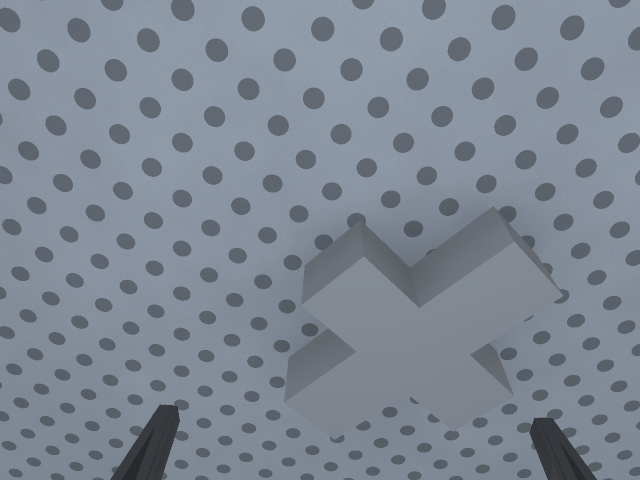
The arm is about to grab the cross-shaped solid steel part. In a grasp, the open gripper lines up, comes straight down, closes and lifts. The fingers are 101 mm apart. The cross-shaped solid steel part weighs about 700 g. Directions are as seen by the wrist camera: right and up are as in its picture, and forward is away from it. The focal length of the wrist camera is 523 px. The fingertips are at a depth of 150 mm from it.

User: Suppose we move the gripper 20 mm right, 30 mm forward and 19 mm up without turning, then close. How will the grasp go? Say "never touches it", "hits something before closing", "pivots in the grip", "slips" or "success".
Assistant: success
